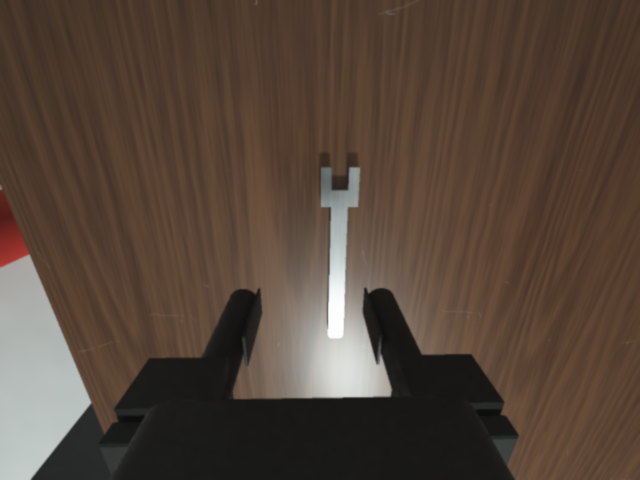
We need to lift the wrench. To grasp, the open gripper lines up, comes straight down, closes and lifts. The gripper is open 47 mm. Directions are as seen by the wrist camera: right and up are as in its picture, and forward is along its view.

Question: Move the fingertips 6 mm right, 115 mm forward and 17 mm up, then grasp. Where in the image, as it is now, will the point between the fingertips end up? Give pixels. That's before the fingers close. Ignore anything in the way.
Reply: (323, 252)

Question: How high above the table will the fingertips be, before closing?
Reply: 3 mm

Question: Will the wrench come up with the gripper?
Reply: Yes

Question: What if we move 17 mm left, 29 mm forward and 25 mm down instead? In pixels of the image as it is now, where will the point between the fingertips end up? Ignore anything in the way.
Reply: (283, 333)

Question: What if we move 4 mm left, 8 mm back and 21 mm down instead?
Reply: (301, 352)

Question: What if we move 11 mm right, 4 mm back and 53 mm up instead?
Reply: (336, 184)

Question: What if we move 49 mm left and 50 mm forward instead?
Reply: (237, 283)
